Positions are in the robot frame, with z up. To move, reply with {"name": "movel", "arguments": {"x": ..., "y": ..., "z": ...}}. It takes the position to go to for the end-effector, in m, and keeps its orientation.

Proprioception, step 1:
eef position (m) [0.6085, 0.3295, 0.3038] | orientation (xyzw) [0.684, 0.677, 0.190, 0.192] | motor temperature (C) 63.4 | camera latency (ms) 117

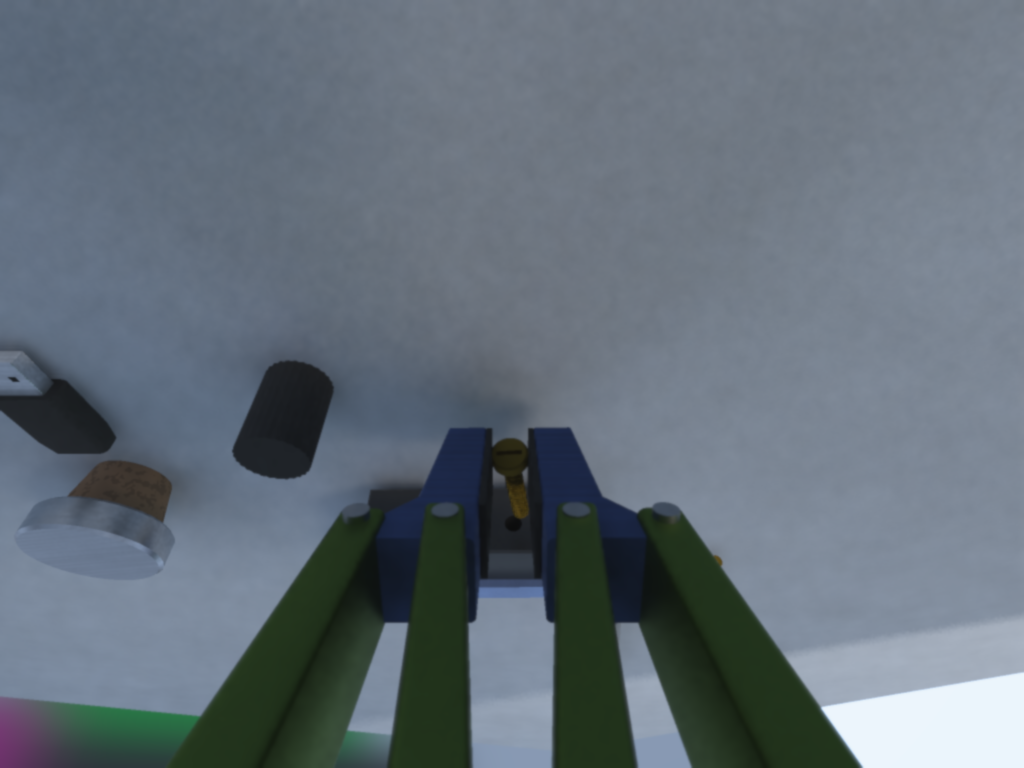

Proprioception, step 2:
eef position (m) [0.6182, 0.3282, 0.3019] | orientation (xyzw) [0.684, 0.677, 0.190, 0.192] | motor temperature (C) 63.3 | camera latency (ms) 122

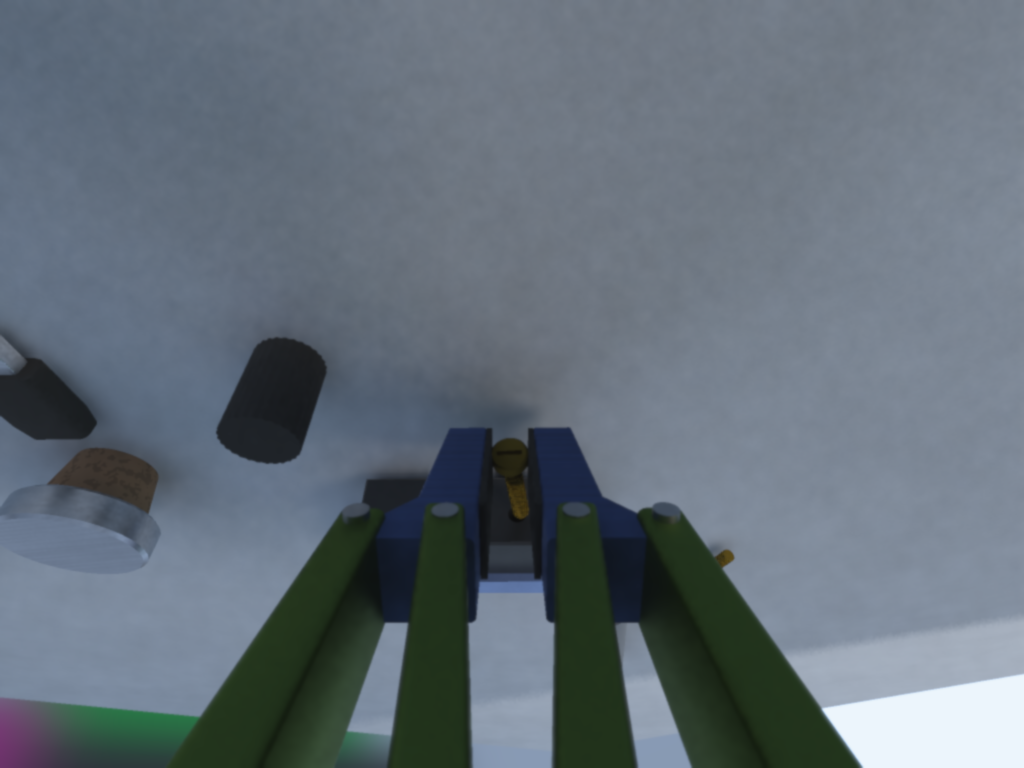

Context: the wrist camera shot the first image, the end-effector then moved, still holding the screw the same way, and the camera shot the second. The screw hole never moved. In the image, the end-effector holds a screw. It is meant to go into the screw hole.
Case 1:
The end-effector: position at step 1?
[0.6085, 0.3295, 0.3038]
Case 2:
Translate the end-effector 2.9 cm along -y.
{"name": "movel", "arguments": {"x": 0.6182, "y": 0.2992, "z": 0.3019}}
